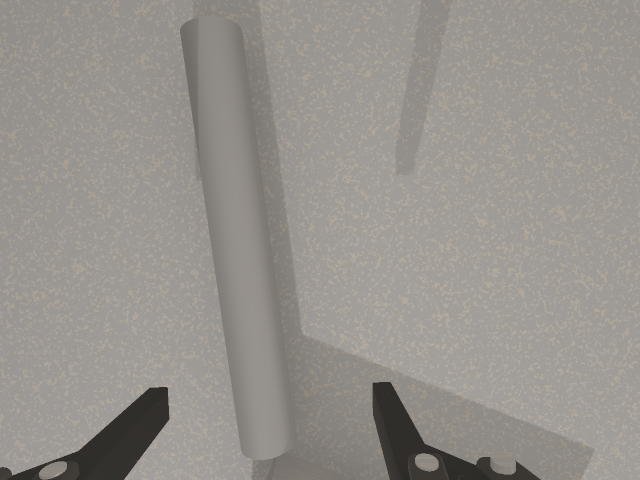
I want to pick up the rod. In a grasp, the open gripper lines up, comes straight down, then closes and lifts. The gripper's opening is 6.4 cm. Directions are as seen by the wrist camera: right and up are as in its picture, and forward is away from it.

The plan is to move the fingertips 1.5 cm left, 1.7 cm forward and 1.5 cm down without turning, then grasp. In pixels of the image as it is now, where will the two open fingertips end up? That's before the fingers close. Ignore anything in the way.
[145, 424] and [322, 420]

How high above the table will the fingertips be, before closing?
2.1 cm

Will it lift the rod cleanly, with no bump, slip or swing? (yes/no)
no

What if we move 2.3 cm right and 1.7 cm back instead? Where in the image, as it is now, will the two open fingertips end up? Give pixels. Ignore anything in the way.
[227, 431] and [467, 426]

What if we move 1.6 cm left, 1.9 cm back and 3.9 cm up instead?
[76, 288] and [320, 282]

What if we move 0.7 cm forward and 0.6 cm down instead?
[177, 411] and [369, 407]

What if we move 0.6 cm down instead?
[168, 422] and [372, 417]

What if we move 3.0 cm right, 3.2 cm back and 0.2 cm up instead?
[241, 459] and [526, 453]
